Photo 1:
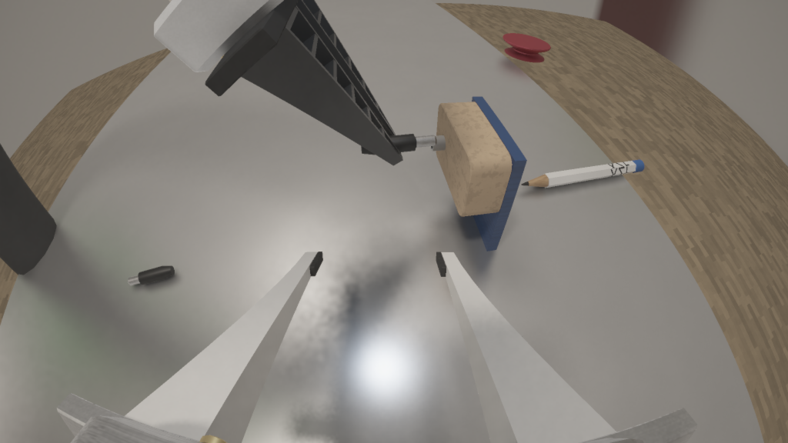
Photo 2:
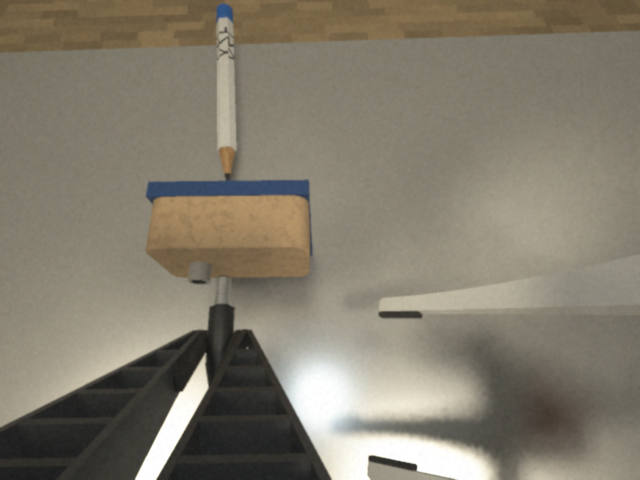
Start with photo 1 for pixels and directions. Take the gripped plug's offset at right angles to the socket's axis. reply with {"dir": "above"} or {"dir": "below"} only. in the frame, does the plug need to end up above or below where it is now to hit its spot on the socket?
{"dir": "below"}
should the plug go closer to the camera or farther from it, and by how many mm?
farther from the camera, 16 mm
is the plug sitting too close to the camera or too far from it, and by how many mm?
too close to the camera, 16 mm
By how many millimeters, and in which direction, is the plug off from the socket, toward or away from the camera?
16 mm toward the camera
